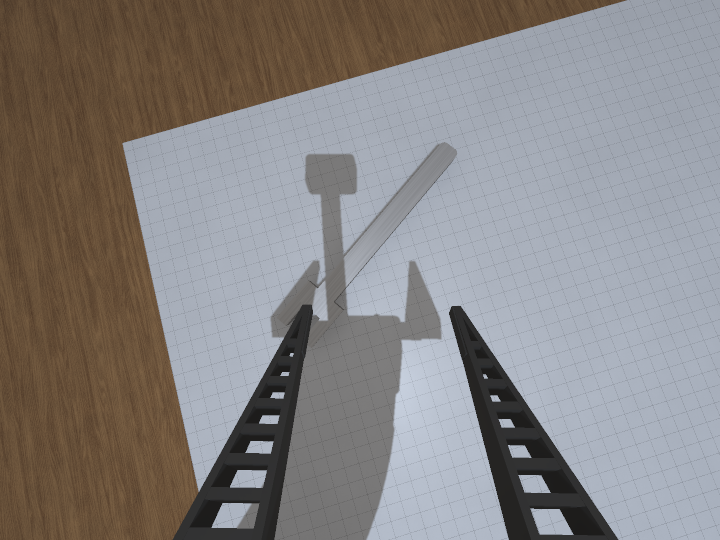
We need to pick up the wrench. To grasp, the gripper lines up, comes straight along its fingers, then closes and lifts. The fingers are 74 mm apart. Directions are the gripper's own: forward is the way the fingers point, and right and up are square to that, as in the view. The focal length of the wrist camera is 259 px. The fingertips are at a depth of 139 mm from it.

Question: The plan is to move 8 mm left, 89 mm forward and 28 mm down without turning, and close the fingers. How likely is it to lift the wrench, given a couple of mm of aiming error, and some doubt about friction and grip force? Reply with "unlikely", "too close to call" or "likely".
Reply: unlikely

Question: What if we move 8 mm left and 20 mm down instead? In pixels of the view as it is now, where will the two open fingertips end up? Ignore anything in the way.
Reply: [302, 328] and [428, 329]

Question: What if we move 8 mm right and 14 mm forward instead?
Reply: [329, 289] and [458, 290]
